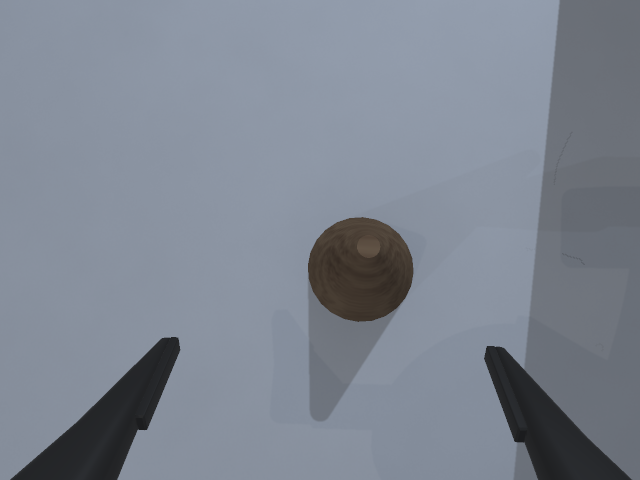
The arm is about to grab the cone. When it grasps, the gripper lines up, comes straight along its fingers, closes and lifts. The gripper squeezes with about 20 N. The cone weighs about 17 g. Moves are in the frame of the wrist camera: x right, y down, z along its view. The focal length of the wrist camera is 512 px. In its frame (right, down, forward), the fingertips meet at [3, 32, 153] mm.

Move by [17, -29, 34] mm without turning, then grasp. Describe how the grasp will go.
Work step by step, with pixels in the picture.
Open fingertips: [250, 245] and [501, 251]
Their height above the table: 28 mm
Way in: clear.
The fingers overlap it by 16 mm from their tips.
Width at the pads: 22 mm
Once gripped, the pads press on it about 20° from head-on.
Weight: about 17 g
Center of mass: [362, 262]
The pads can hold that.
Answer: It's held firmly, and lifts cleanly.

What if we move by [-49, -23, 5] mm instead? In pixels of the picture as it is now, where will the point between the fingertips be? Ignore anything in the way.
[171, 267]

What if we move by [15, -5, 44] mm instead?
[368, 309]

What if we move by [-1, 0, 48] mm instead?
[324, 321]

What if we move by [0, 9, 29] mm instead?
[329, 356]

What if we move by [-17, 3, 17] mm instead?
[278, 346]

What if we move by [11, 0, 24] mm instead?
[362, 332]

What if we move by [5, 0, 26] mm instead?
[343, 331]

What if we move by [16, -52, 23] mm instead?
[375, 183]
